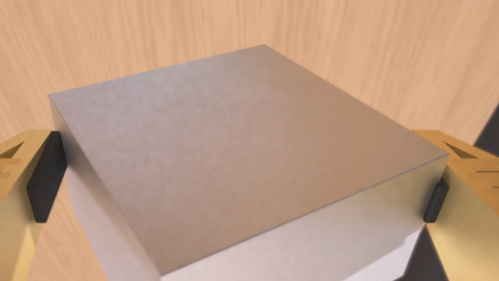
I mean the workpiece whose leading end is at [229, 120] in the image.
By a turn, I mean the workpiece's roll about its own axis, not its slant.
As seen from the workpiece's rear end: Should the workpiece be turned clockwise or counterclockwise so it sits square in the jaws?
Counterclockwise
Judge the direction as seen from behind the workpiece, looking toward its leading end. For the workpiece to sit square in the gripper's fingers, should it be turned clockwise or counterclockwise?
Counterclockwise
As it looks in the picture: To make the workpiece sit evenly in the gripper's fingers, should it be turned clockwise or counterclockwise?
Clockwise
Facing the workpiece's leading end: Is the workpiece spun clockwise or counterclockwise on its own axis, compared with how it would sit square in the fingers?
Counterclockwise
